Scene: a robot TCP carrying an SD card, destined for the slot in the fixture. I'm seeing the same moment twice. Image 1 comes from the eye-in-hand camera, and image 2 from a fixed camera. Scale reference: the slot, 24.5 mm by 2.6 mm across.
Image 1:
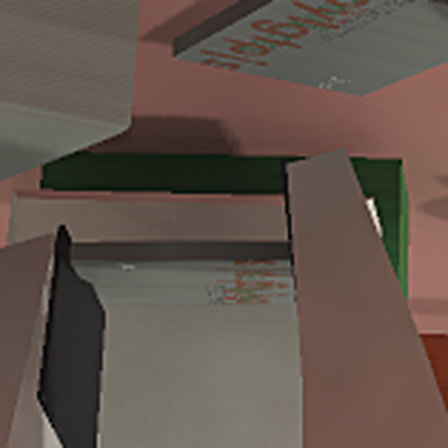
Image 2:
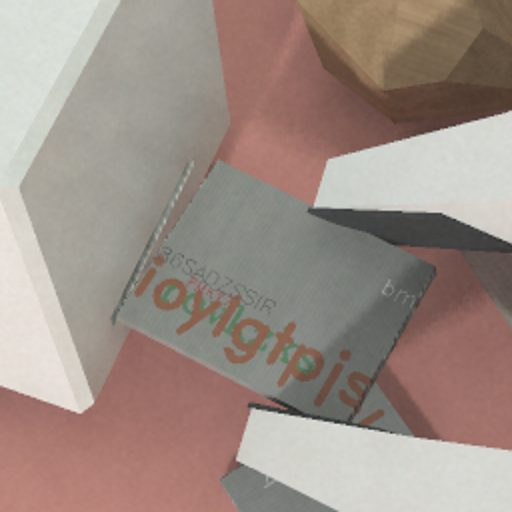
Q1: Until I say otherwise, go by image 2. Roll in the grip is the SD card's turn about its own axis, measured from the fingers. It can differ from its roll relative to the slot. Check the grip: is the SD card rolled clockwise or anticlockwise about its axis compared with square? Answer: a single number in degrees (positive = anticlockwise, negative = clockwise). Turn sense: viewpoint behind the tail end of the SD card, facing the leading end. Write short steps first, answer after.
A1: Across its leading end, its midline runs from [116, 317] to [218, 162]
Square in the fingers, that would run from [121, 324] to [214, 154]
So it's rolled about 14° clockwise
So: -14
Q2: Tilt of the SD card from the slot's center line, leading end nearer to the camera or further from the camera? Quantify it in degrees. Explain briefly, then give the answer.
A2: If it were straight, the SD card would be seen about 74° from end-on
It's seen about 71° from end-on
Its tail end leans 74 - 71 = 3° nearer to the camera, so its leading end points further from the camera
So: 3 degrees further
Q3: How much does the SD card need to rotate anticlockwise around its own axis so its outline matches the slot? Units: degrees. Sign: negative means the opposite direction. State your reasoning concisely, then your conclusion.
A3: Across its leading end, its midline runs from [116, 317] to [218, 162]
Matched to the slot, that would run from [115, 315] to [218, 165]
So it's rolled about 3° anticlockwise
So: -3
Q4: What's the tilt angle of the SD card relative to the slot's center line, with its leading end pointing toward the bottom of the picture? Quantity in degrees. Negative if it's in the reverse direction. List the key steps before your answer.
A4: Leading end at [168, 238]
30 mm back along its center line: [376, 343]
If it were straight, that would be at [391, 312]
The difference has a component of 33.7 px toward the bottom of the picture
At about 8.24 px/mm, that's 33.7 / 8.24 = 4.1 mm
Its tail end leans asin(4.1 / 30) = 8° that way, so its leading end points toward the top of the picture
So: -8
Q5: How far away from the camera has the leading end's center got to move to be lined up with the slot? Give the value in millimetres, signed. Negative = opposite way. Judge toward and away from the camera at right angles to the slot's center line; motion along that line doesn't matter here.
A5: 4.1
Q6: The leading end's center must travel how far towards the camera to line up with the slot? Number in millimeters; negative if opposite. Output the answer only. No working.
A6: -4.1
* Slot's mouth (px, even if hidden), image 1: [196, 268]
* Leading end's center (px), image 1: [197, 297]
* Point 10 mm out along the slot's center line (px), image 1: [181, 254]
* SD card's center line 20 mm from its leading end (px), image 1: [193, 270]
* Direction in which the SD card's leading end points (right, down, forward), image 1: [-0.04, 0.27, 0.96]
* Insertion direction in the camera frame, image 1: [0.11, 0.27, 0.96]
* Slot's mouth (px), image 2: [153, 239]
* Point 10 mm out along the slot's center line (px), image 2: [225, 263]
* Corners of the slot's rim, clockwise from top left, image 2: [190, 156], [192, 166], [113, 326], [111, 317]
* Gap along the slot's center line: 3.0 mm
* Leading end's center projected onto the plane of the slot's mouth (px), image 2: [146, 231]
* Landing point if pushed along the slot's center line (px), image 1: [201, 300]
